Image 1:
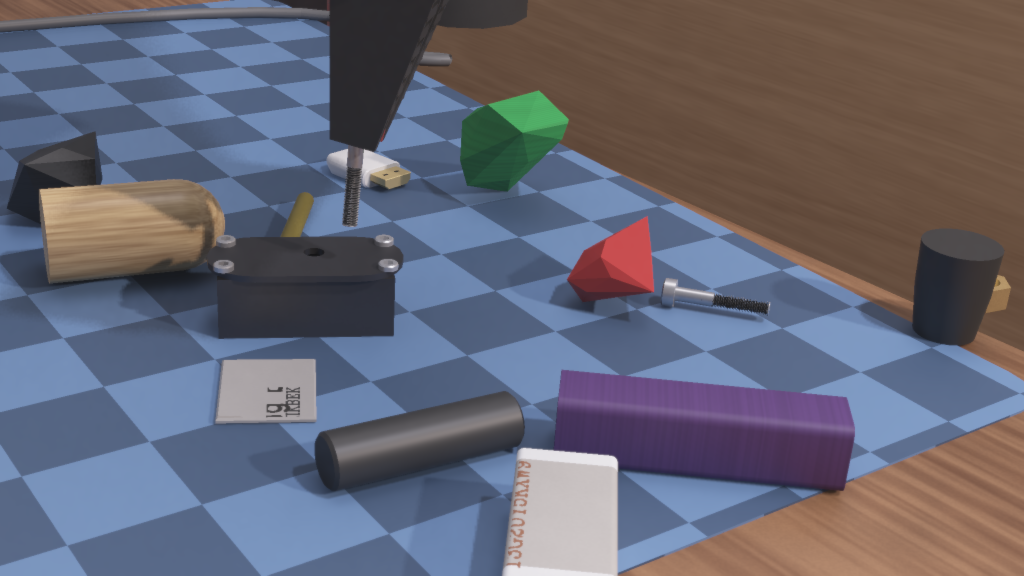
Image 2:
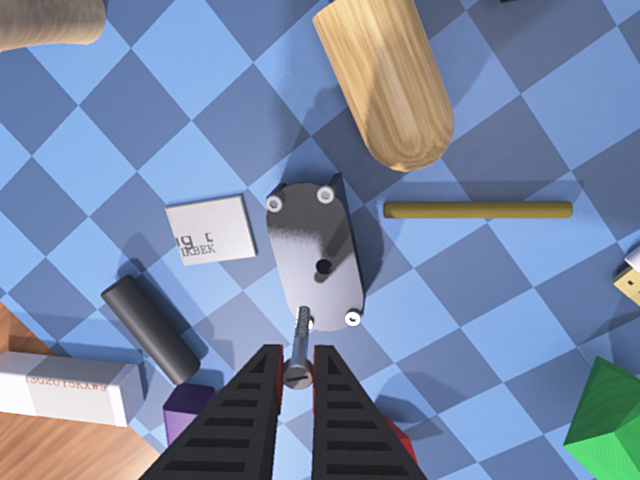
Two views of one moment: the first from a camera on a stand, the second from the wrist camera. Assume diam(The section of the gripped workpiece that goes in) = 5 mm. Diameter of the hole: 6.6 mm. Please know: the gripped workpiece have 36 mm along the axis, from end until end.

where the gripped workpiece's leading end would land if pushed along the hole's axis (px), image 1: (349, 262)
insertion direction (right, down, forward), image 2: [0.15, -0.37, 0.92]
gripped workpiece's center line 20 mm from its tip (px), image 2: (300, 345)
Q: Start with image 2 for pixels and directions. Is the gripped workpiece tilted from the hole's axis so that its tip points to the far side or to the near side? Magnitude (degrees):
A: 0.4° to the near side
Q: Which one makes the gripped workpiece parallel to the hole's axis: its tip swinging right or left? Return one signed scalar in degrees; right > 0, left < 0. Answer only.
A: 7.9
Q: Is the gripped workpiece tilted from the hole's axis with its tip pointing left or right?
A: left
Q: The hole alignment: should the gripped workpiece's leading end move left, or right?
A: right
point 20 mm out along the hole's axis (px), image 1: (314, 193)
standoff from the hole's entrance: 12.6 mm
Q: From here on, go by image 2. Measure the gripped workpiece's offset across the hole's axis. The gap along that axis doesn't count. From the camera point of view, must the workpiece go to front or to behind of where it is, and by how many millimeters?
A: To front, 13.2 mm
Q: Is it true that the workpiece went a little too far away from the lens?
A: Yes
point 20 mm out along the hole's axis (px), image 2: (315, 291)
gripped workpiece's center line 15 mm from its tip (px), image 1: (353, 177)
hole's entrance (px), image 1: (314, 252)
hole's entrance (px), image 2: (324, 266)
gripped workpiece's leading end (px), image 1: (349, 224)
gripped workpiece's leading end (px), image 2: (304, 310)
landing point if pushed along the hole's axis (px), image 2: (310, 294)
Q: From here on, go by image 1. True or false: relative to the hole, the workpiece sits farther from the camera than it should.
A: False
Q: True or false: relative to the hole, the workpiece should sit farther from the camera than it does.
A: True
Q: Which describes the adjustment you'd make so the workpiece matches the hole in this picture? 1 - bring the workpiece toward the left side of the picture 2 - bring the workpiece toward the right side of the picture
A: 1
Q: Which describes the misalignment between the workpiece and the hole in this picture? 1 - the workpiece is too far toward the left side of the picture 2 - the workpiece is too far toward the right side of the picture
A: 2
